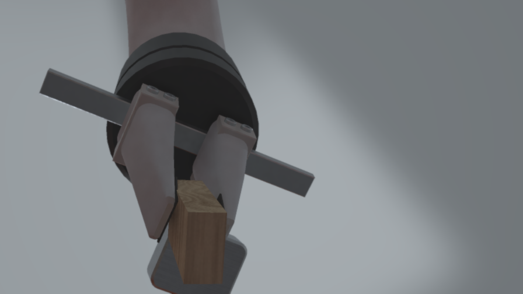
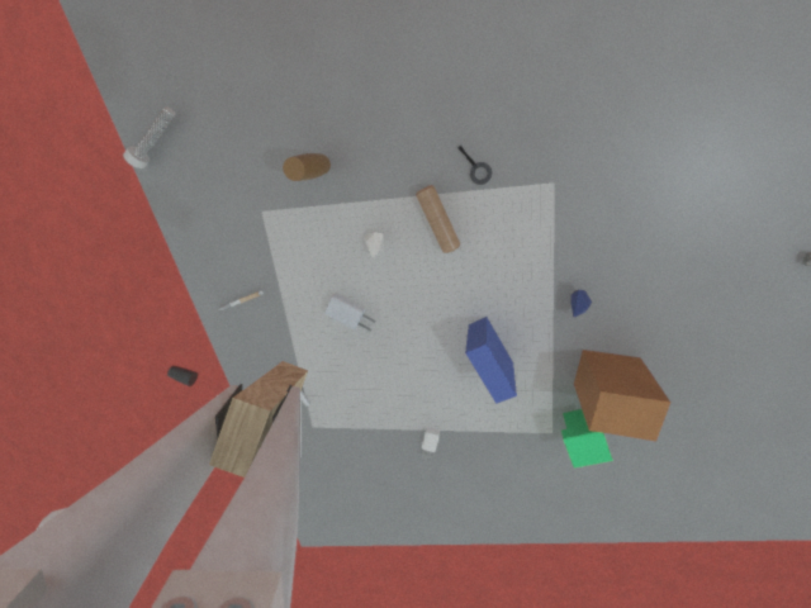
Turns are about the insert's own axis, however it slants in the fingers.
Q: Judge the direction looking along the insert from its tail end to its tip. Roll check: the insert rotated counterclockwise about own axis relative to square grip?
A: No

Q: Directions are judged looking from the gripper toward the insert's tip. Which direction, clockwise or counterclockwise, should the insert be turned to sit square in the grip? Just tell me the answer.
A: Counterclockwise

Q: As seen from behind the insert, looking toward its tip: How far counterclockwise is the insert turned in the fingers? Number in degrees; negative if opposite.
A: -19

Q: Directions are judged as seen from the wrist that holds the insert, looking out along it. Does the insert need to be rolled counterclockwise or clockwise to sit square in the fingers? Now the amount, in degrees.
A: 19 deg counterclockwise
